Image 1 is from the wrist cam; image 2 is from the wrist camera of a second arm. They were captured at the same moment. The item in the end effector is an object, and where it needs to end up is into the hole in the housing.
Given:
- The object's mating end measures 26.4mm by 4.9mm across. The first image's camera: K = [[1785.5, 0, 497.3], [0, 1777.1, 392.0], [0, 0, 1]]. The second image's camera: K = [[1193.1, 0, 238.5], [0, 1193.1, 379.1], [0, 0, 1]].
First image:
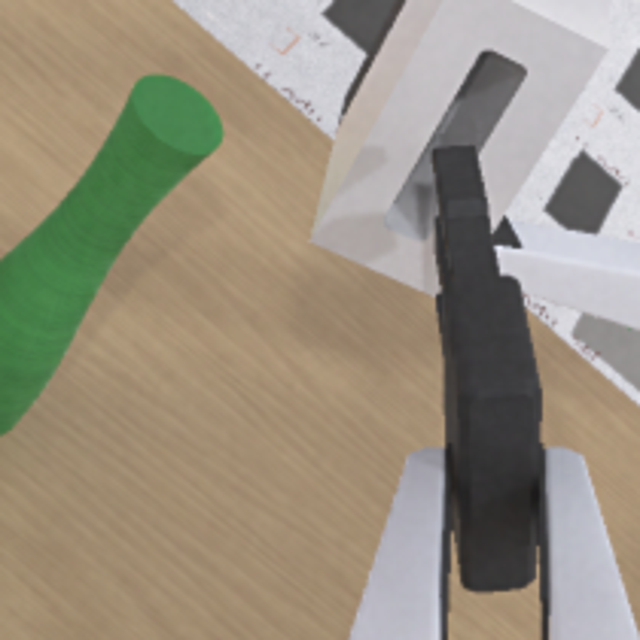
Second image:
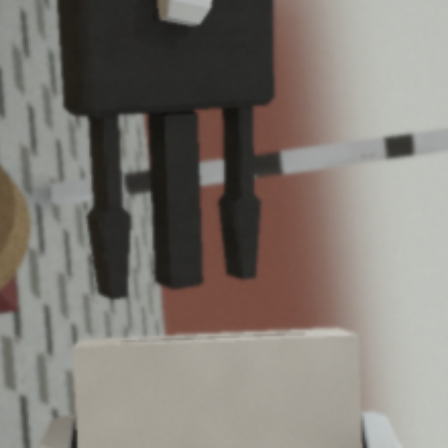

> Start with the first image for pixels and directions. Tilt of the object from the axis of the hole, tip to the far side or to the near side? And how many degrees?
near side, 4°

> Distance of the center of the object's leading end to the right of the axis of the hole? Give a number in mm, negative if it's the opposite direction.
1.6

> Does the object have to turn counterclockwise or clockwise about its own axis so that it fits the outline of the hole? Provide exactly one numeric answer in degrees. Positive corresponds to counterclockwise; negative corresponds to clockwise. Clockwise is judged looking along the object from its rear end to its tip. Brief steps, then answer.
Across its tip, its midline runs from (433, 231) to (476, 228)
Matched to the hole, that would run from (435, 223) to (474, 236)
So it's rolled about 27° counterclockwise
Answer: -27

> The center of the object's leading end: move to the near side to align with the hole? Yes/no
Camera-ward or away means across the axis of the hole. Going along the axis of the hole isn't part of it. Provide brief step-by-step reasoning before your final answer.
The first image: tip at (455, 230), hole at (452, 149)
The second image: tip at (178, 285), hole at (213, 337)
Let g be the gap along the axis, d the offset away from the first image's camera, and s the offset to the right in the first image
s ≈ 1.6 mm
In the first image it looks 9.0 mm out along the axis: 0.53 g + 0.85 d - 0.01 s = 9.0
In the second image it looks 7.7 mm out along the axis: 1.0 g - 0.02 d - 0.06 s = 7.7
Solving: g = 7.9 mm, d = 5.7 mm
Answer: yes

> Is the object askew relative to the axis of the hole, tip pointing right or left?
left
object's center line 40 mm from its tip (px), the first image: (498, 486)
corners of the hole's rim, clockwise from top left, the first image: (483, 46), (530, 68), (424, 244), (379, 224)
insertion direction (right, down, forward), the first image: [0.06, -0.64, 0.77]
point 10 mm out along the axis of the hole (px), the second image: (210, 269)
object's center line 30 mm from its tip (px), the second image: (171, 70)
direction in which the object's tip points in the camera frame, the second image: [0.02, 0.96, 0.29]
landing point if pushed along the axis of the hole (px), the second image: (181, 340)
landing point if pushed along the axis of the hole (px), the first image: (460, 192)

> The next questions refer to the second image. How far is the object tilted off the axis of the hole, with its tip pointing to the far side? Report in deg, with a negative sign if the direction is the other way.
11

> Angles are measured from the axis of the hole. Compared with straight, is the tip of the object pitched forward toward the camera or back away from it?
The tip is pitched back away from the camera.
